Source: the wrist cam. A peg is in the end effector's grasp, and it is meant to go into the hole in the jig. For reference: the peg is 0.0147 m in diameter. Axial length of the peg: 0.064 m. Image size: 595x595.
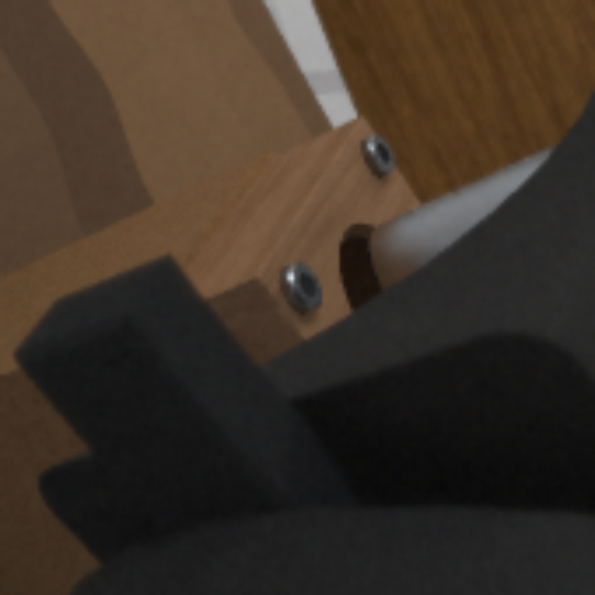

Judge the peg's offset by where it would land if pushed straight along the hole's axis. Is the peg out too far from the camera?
Yes
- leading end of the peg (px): (392, 274)
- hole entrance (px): (386, 294)
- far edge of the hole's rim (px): (414, 282)
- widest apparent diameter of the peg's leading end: 81 px
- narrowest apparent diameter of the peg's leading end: 37 px
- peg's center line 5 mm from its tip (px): (420, 262)
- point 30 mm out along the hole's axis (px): (568, 216)
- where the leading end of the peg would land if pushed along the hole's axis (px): (391, 274)
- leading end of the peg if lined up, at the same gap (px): (387, 293)
